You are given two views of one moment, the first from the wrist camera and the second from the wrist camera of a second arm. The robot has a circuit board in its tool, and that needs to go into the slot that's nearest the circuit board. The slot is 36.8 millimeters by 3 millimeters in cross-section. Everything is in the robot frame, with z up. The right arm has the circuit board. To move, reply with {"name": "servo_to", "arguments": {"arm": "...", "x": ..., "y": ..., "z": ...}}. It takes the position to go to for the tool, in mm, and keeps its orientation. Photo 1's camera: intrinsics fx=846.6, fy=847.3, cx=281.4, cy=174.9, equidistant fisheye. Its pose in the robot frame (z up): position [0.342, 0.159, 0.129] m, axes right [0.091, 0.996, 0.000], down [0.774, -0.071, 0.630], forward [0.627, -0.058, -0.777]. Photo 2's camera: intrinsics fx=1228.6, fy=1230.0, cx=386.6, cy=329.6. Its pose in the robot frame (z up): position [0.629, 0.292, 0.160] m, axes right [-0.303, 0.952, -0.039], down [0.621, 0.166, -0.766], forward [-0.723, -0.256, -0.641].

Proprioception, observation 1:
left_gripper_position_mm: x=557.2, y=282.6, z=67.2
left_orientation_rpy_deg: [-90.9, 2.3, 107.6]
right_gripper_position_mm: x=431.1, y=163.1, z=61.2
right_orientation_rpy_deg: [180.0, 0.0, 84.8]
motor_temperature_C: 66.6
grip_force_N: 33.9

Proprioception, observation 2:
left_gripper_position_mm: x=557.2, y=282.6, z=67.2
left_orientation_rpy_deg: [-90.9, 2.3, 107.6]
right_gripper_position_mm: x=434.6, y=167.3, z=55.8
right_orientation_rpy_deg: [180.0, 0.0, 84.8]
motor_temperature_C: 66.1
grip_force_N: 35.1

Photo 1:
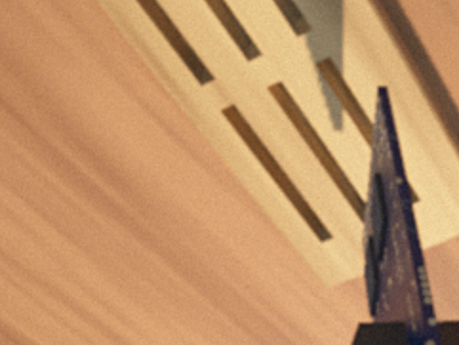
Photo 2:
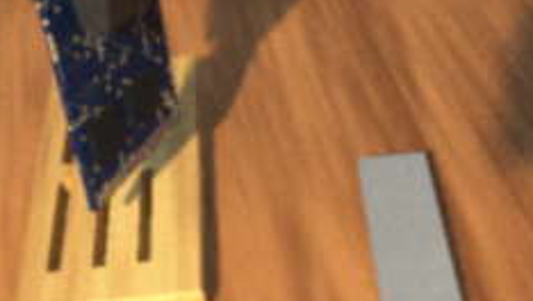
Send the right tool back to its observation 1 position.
{"name": "servo_to", "arguments": {"arm": "right", "x": 431.1, "y": 163.1, "z": 61.2}}
